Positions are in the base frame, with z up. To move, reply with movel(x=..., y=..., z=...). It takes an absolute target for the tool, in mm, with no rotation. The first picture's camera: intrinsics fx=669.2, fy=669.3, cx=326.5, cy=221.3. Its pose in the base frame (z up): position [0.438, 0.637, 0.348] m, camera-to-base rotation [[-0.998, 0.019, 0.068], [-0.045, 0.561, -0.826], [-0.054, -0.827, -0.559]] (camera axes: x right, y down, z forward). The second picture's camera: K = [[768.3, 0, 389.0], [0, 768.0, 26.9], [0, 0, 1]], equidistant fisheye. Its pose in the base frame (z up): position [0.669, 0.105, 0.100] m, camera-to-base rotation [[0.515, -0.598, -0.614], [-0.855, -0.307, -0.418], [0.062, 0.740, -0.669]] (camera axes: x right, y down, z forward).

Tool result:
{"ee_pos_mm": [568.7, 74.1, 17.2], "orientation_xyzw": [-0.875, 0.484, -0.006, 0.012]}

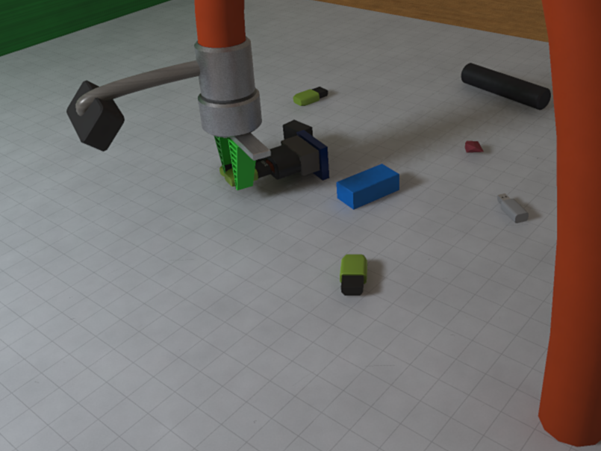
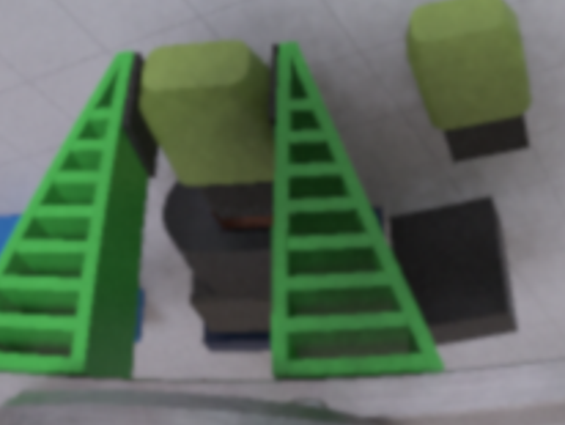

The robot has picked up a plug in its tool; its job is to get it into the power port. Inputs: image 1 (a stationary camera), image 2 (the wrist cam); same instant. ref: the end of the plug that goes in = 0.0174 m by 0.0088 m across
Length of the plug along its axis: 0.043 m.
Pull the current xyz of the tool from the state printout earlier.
[568.7, 74.1, 17.2]
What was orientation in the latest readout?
[-0.875, 0.484, -0.006, 0.012]
